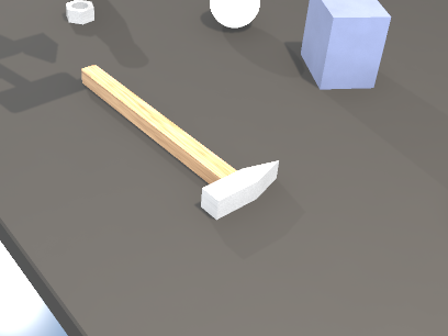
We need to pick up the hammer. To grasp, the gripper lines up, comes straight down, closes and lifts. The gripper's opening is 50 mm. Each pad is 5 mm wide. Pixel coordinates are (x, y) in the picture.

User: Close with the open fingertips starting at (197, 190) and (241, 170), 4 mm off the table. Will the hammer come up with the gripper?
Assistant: Yes.
